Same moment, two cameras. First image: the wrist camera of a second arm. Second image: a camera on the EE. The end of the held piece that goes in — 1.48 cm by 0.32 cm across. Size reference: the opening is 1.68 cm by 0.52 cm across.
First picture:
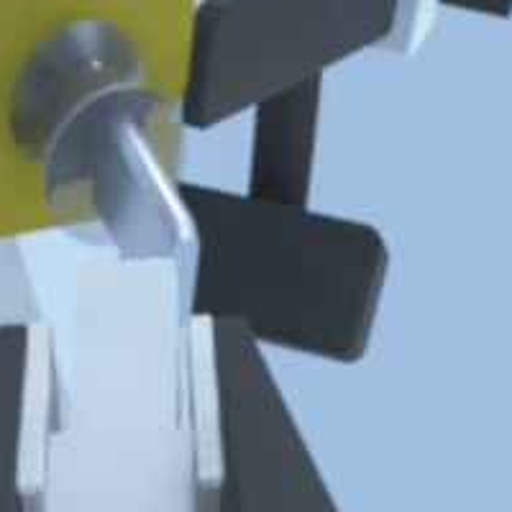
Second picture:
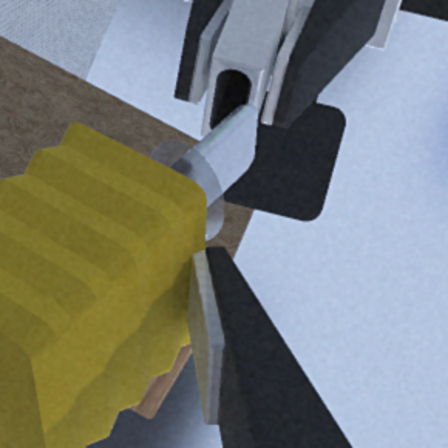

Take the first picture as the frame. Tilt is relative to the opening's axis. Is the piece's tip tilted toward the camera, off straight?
Yes.

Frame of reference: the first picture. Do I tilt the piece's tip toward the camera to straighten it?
No.

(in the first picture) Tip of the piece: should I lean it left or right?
Left.

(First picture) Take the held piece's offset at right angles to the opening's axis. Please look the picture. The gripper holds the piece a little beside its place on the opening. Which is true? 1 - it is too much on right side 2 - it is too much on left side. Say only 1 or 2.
1

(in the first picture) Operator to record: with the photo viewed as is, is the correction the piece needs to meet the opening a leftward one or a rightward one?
Leftward

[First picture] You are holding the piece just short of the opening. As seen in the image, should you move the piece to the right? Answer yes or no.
No
